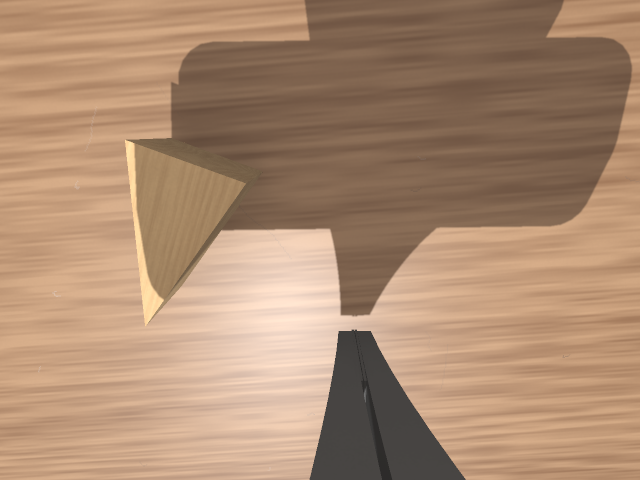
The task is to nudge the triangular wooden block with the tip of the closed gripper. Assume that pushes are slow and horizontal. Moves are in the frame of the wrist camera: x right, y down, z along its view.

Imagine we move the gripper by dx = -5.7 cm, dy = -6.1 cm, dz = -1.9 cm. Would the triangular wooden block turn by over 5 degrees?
Yes.
